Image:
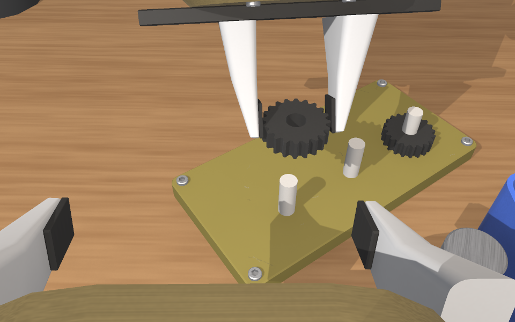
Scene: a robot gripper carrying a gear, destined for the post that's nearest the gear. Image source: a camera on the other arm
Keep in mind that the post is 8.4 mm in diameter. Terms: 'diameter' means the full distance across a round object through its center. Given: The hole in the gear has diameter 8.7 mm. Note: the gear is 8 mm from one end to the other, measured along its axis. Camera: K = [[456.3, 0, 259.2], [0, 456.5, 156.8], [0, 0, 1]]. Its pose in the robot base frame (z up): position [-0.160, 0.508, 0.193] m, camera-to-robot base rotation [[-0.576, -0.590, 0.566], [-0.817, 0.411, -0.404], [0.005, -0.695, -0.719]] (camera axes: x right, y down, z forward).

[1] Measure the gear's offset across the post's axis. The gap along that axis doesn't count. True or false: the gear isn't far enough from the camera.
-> False

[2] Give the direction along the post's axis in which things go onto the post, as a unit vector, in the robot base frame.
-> [0.00, 0.00, -1.00]

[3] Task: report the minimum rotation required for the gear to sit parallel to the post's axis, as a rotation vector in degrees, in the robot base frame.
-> [0, 0, 0]

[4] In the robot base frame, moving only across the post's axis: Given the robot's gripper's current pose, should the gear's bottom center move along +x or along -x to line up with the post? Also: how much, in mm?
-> -x, 2 mm

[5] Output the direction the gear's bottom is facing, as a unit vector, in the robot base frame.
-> [0.00, 0.00, -1.00]
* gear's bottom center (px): [294, 134]
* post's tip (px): [288, 180]
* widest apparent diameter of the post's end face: 18 px
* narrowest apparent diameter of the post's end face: 13 px
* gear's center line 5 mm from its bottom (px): [295, 126]
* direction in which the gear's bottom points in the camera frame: [-0.01, 0.70, 0.72]
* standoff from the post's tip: 26 mm
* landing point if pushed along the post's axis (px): [291, 175]
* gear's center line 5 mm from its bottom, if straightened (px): [295, 126]
